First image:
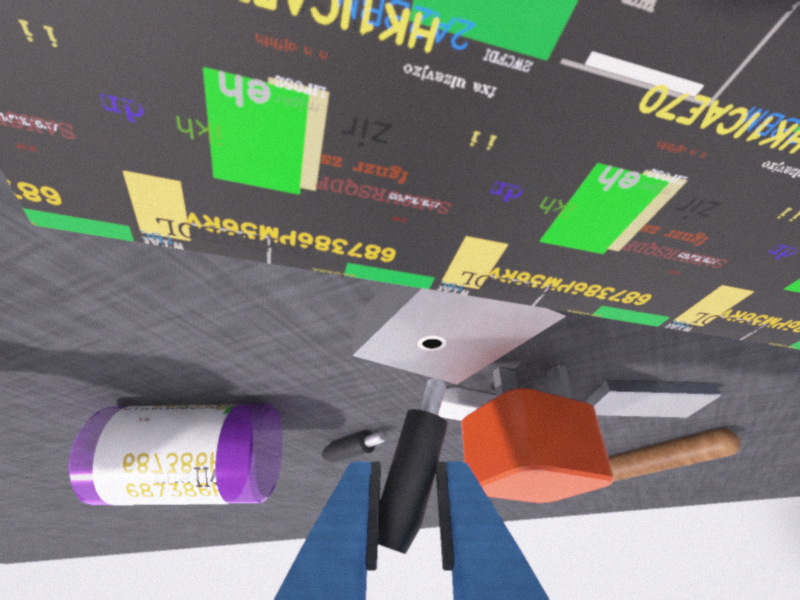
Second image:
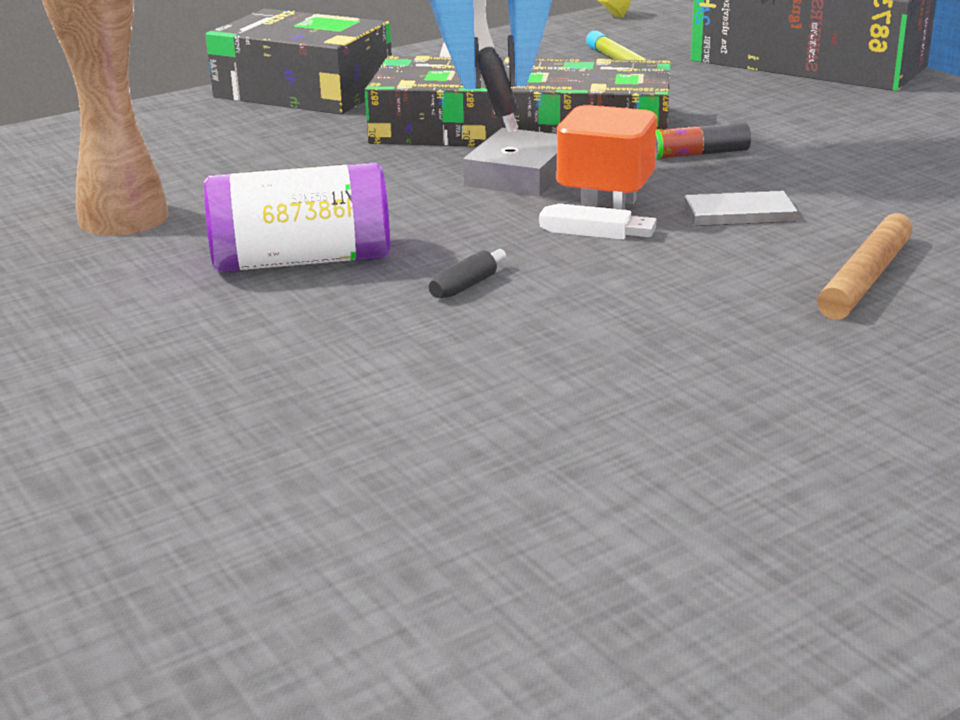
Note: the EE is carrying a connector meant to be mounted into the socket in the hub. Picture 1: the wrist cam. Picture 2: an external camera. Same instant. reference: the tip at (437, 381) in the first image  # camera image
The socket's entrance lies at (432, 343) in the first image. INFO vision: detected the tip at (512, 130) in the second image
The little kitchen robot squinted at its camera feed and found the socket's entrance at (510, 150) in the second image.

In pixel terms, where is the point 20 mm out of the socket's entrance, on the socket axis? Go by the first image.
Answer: (435, 407)

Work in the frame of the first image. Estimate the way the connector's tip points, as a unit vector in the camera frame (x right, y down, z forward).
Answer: [0.30, -0.82, 0.49]

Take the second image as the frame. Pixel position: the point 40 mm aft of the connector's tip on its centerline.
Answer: (488, 57)

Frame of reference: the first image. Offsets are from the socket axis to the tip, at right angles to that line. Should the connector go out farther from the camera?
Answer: No

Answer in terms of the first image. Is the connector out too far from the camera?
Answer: Yes

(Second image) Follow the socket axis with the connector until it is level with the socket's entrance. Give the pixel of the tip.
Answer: (513, 151)

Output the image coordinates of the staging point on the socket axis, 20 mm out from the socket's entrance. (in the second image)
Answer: (509, 111)

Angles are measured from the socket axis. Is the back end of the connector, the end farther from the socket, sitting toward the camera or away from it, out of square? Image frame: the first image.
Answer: Away from it

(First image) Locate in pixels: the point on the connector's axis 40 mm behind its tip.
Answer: (395, 531)

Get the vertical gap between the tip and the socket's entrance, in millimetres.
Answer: 11.2 mm

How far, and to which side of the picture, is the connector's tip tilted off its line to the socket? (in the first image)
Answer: 17.7° to the right

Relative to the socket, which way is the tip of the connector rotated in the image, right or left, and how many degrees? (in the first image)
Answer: Right, 17.7 degrees

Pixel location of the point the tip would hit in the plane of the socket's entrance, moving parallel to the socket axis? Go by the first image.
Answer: (435, 347)

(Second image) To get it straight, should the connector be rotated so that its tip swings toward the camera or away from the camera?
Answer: Toward the camera

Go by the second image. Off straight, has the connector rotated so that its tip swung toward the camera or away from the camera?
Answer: Away from the camera
